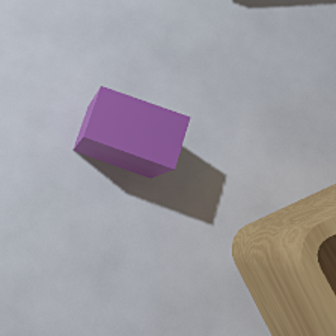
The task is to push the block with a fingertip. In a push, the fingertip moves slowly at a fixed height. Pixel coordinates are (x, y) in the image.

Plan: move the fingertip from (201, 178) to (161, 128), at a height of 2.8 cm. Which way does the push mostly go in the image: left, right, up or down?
up

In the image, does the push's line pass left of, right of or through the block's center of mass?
Right of it

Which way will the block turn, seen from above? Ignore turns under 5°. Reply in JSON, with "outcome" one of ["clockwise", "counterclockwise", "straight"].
{"outcome": "counterclockwise"}
